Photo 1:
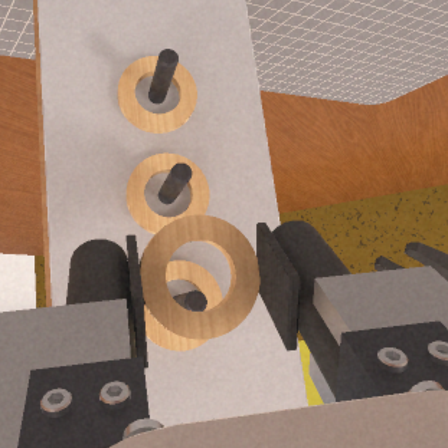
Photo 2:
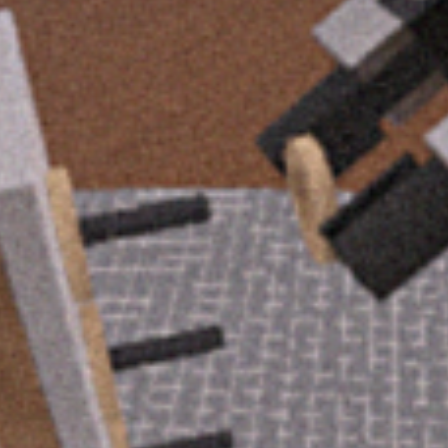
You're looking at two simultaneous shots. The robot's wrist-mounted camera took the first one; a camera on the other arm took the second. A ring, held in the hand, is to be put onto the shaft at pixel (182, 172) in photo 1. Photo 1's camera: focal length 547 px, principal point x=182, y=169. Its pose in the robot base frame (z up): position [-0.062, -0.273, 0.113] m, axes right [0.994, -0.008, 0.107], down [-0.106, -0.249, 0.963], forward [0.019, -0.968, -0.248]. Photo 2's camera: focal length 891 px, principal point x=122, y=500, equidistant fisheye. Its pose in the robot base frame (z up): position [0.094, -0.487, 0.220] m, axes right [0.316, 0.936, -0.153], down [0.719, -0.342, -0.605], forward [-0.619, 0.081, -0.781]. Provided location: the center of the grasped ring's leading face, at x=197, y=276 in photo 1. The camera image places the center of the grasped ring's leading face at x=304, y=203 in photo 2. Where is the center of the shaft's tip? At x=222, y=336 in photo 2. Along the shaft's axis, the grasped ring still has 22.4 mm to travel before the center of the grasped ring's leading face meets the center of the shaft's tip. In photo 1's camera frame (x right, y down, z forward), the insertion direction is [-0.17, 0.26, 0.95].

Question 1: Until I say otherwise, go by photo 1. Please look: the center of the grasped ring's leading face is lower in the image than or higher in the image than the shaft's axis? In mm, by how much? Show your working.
Leading end at x=197, y=276, shaft at x=182, y=172
Gap along the axis ≈ 22.4 mm
Pushed straight on, it lands at x=182, y=282
Its miss has a component of 109.6 px down in the image
Scale that way ≈ 3.36 px/mm
Offset = 109.6 / 3.36 = 32.6 mm
Answer: 32.6 mm lower
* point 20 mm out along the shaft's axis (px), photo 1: x=194, y=153
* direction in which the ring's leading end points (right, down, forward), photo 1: [-0.19, 0.20, 0.96]
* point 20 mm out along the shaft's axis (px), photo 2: x=301, y=321
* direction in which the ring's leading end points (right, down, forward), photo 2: [-0.97, 0.24, 0.09]
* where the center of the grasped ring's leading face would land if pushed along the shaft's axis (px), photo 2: x=208, y=220
